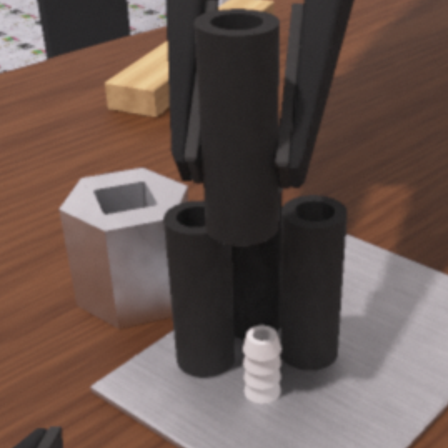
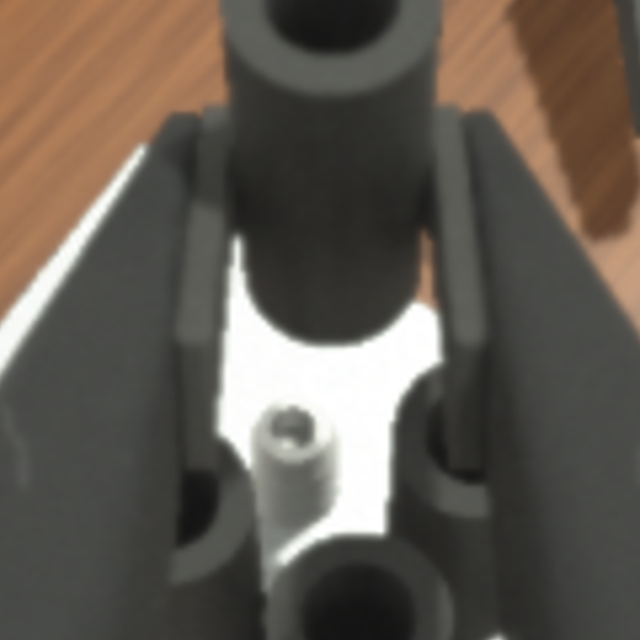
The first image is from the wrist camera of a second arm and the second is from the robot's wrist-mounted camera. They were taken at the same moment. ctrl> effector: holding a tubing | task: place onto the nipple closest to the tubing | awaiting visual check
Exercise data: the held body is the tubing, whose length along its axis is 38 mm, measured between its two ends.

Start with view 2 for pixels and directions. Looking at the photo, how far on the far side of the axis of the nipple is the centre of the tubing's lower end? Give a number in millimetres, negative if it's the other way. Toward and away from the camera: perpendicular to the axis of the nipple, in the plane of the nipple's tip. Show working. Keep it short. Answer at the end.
View 2: bottom at (331,269), nipple at (293,427)
View 1: bottom at (242,227), nipple at (262,335)
Let g be the gap along the axis, d the offset away from view 2's camera, and s the offset to the right in view 2
s ≈ 3.3 mm
In view 2 it looks 11.8 mm out along the axis: 0.36 g + 0.93 d - 0.02 s = 11.8
In view 1 it looks 20.0 mm out along the axis: 0.78 g - 0.62 d + 0.07 s = 20.0
Solving: g = 27.1 mm, d = 2.3 mm
Answer: 2.3
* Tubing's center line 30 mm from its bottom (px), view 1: (238,69)
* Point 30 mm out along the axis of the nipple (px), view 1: (261,208)
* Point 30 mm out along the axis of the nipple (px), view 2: (286,279)
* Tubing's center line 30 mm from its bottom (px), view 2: (331,62)
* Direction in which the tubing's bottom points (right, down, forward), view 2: [-0.02, 0.60, 0.80]
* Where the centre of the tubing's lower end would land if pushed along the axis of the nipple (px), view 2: (332,403)
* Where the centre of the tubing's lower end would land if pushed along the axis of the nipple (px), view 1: (244,340)
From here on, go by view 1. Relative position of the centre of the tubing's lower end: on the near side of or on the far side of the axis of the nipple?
Near side
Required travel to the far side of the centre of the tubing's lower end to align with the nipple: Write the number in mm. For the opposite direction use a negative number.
1.8
